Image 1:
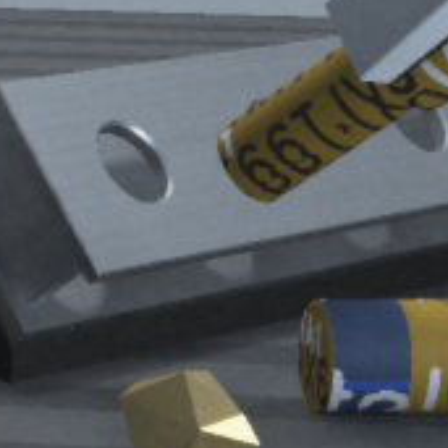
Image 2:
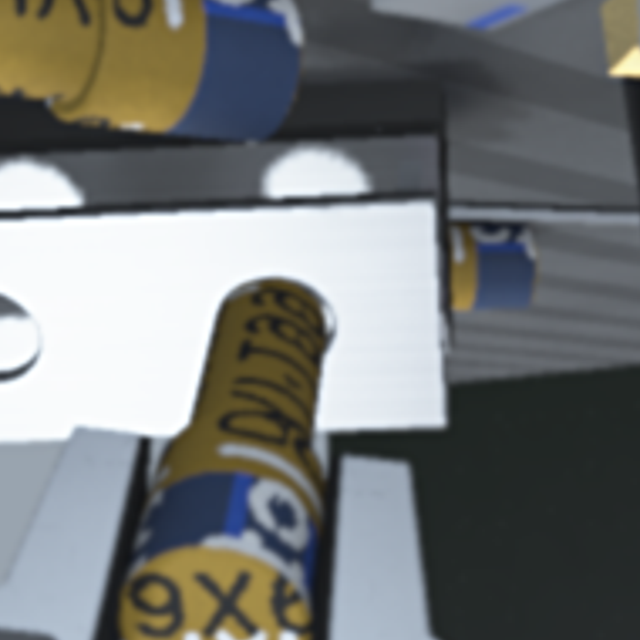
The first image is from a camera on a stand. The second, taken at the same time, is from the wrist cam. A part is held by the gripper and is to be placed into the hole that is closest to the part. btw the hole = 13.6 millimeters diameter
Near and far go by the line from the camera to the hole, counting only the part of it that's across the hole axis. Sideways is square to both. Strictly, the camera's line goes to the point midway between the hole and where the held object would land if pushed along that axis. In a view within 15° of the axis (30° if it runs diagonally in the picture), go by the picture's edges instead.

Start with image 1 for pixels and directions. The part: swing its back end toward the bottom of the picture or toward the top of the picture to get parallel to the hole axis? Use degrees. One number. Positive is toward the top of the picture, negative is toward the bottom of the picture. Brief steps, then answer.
Tip at (250, 163)
20 mm back along its center line: (351, 94)
If it were straight, that would be at (347, 88)
The difference has a component of 7.0 px toward the bottom of the picture
At about 7.23 px/mm, that's 7.0 / 7.23 = 1.0 mm
Its back end leans asin(1.0 / 20) = 3° that way, so its tip points toward the top of the picture
Answer: +3
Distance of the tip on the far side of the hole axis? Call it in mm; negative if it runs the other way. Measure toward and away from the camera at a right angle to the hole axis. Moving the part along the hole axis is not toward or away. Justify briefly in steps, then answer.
Image 1: tip at (250, 163), hole at (134, 162)
Image 2: tip at (270, 327), hole at (278, 325)
Let g be the gap along the axis, d the offset away from image 1's camera, and s the offset downward in image 1
s ≈ 10.5 mm
In image 1 it looks 12.6 mm out along the axis: 0.82 g + 0.57 d - 0.01 s = 12.6
In image 2 it looks -0.8 mm across the axis (right is positive): -0.87 d - 0.49 s = -0.8
Solving: g = 19.0 mm, d = -5.0 mm
Answer: -5.0
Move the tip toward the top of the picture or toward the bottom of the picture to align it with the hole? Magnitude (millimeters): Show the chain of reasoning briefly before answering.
Tip at (250, 163), hole at (134, 162)
Gap along the axis ≈ 18.9 mm
Pushed straight in, it lands at (164, 229)
Its miss has a component of 71.3 px toward the bottom of the picture
Scale that way ≈ 6.78 px/mm
Offset = 71.3 / 6.78 = 10.5 mm
Answer: Up, 10.5 mm
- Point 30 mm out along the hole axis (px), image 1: (271, 53)
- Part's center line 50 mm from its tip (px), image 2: (215, 615)
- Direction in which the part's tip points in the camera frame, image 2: [0.06, -0.53, 0.84]
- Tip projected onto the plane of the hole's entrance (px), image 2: (283, 244)
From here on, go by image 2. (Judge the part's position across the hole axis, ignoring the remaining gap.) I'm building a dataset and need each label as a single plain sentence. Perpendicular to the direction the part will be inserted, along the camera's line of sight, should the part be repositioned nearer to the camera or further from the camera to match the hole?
It should be repositioned further from the camera.
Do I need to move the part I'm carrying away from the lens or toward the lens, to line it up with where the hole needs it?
I need to move it away from the lens.
